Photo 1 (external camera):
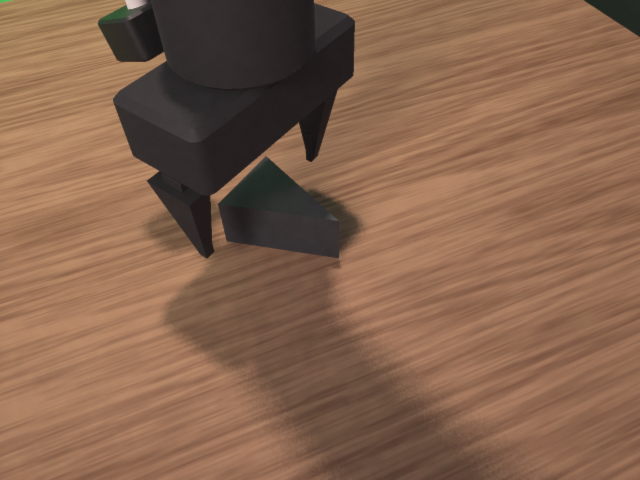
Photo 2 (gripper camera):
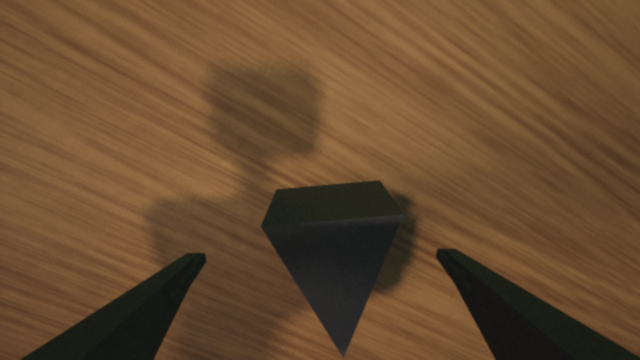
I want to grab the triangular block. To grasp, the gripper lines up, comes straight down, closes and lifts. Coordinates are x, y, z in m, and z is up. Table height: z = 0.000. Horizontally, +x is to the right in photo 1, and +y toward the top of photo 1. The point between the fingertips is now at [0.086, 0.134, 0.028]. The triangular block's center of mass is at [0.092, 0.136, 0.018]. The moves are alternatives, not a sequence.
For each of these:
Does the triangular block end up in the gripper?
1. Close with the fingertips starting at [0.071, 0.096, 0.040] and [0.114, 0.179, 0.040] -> No.
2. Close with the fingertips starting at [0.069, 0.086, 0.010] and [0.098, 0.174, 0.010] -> Yes.
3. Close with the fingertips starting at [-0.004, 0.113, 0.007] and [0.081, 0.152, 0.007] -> No.
